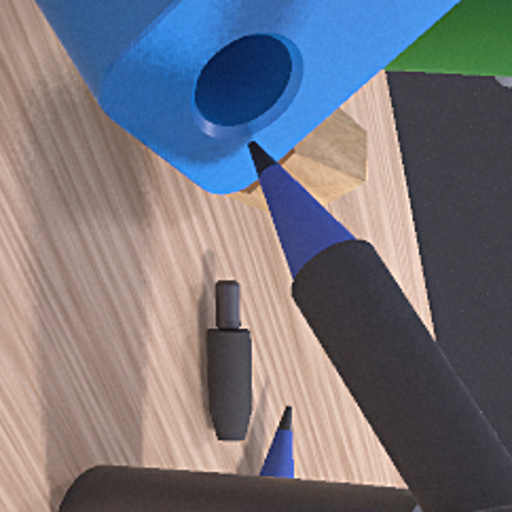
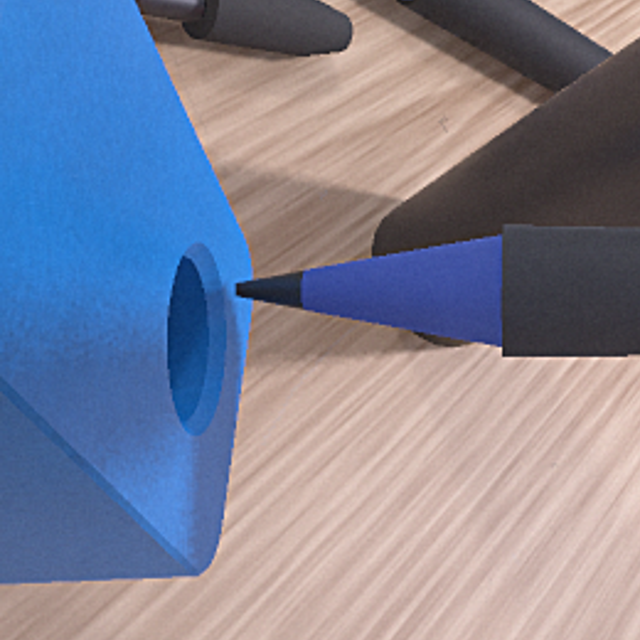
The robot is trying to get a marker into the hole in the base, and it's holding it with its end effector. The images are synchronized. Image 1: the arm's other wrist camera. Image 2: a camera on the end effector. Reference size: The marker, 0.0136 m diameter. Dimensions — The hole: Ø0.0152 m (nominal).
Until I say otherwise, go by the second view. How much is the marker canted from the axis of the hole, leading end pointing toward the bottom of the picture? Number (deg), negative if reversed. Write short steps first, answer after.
Leading end at (236, 289)
30 mm back along its center line: (547, 291)
If it were straight, that would be at (547, 289)
The difference has a component of 1.5 px toward the bottom of the picture
At about 9.67 px/mm, that's 1.5 / 9.67 = 0.2 mm
Its tail end leans asin(0.2 / 30) = 0° that way
Answer: 0
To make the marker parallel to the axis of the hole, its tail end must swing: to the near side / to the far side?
near side
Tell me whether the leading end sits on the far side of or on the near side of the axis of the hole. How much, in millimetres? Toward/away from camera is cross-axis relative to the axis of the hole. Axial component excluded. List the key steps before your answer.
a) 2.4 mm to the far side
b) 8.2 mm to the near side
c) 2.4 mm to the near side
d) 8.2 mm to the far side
The second view: leading end at (236, 289), hole at (198, 338)
The first view: leading end at (251, 144), hole at (248, 88)
Let g be the gap along the axis, d the offset away from the second view's camera, and s the offset downward in the second view
s ≈ -4.7 mm
In the second view it looks 3.3 mm out along the axis: 0.96 g + 0.27 d + 0.01 s = 3.3
In the first view it looks -4.2 mm across the axis (right is positive): -0.83 d - 0.56 s = -4.2
Solving: g = 1.2 mm, d = 8.2 mm
Answer: d
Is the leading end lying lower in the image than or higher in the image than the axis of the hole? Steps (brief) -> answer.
Leading end at (236, 289), hole at (198, 338)
Gap along the axis ≈ 1.1 mm
Pushed straight in, it lands at (224, 289)
Its miss has a component of 49.1 px toward the top of the picture
Scale that way ≈ 10.54 px/mm
Offset = 49.1 / 10.54 = 4.7 mm
Answer: higher
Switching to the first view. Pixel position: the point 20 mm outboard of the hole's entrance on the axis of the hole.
(317, 189)
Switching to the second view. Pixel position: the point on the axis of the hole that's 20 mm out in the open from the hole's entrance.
(426, 337)
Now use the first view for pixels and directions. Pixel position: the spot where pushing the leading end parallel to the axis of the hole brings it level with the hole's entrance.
(248, 139)
